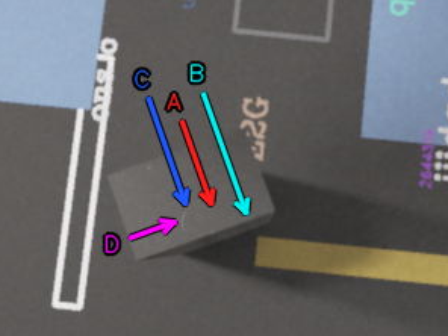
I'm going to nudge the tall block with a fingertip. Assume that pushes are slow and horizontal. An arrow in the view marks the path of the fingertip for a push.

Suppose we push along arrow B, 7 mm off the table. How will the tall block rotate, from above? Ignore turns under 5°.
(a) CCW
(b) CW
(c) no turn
b
